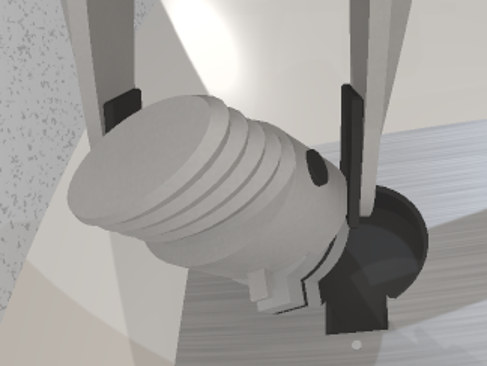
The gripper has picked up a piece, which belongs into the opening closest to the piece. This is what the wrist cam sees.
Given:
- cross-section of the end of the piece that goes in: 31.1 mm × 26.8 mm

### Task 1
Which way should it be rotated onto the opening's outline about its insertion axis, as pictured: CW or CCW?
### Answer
CW
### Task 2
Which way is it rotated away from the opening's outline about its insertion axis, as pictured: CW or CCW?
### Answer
CCW
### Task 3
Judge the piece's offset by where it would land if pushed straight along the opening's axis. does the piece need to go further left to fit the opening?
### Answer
no
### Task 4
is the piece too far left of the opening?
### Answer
yes
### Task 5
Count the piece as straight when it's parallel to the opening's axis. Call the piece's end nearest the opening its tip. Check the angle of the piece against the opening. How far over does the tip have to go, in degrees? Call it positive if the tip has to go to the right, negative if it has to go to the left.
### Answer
-22°
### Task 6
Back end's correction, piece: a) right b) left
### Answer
a
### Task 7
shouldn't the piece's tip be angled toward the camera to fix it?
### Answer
yes
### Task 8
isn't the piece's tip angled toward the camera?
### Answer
no
